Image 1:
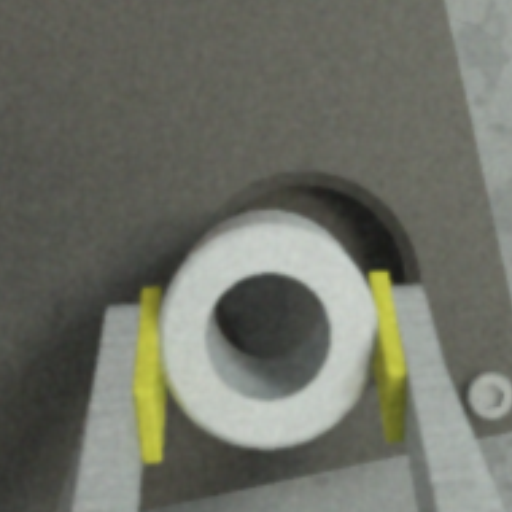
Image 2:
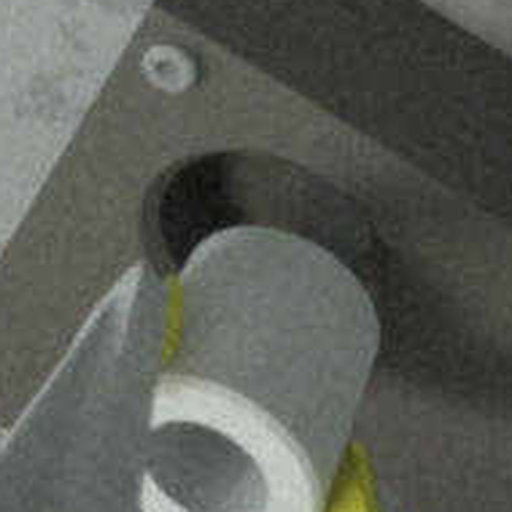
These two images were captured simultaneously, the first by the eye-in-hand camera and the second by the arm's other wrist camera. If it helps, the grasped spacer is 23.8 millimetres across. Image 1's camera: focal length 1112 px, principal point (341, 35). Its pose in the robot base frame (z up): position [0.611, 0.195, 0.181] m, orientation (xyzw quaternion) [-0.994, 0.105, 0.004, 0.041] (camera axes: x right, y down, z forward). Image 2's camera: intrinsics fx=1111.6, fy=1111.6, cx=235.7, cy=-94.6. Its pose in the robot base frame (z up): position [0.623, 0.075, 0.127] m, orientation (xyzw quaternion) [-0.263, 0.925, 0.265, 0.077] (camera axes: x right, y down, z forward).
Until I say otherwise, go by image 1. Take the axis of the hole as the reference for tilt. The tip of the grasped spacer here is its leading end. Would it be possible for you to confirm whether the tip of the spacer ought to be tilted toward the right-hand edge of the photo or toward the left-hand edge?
It ought to be tilted toward the right-hand edge.
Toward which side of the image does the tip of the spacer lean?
Left
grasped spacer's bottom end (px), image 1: (266, 303)
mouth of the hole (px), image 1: (303, 289)
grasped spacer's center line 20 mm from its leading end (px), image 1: (268, 331)
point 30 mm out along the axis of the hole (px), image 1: (289, 330)
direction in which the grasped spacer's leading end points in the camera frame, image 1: [-0.07, 0.09, 0.99]
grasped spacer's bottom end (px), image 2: (278, 310)
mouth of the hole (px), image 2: (259, 252)
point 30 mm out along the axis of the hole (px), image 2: (179, 470)
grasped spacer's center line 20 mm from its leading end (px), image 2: (215, 448)
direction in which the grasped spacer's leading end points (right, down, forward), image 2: [0.35, -0.39, 0.85]
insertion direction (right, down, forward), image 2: [0.28, -0.45, 0.85]
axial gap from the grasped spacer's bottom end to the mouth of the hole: 6.2 mm
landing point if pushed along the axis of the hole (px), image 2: (291, 271)
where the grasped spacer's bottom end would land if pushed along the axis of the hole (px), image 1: (270, 296)
